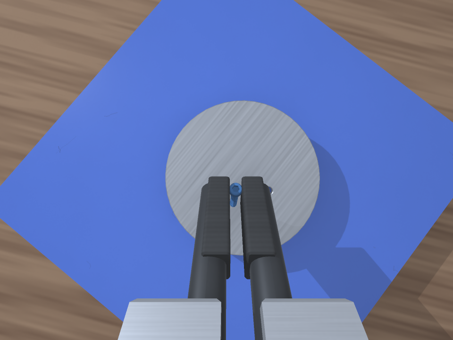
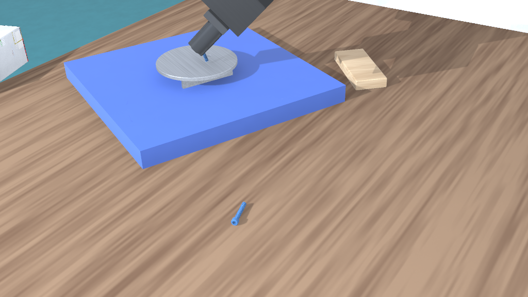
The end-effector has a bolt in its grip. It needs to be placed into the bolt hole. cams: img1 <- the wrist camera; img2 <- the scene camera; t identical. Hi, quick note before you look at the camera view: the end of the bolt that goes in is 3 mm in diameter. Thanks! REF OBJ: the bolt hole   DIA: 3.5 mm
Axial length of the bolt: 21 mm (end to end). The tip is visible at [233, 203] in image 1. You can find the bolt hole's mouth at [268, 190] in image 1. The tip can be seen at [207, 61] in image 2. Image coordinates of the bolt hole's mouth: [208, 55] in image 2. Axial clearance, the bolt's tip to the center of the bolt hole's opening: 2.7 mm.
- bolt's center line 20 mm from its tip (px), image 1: [235, 189]
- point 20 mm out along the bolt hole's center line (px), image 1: [280, 193]
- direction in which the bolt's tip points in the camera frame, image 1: [-0.02, 0.42, 0.91]
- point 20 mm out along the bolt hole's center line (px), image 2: [207, 34]
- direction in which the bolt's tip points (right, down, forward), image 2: [0.37, 0.85, 0.38]
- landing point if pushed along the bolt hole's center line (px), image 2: [207, 63]
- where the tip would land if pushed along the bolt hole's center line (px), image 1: [232, 203]
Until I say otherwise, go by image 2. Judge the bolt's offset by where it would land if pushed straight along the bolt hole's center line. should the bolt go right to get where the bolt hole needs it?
yes
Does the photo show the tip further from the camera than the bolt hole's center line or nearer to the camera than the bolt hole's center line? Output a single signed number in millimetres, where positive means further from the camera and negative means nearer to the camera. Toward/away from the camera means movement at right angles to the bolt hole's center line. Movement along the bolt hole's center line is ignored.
-17.2
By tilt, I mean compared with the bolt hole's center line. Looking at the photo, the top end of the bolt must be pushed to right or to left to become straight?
right
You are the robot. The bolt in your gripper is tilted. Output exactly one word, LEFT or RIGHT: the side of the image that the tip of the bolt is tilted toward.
RIGHT
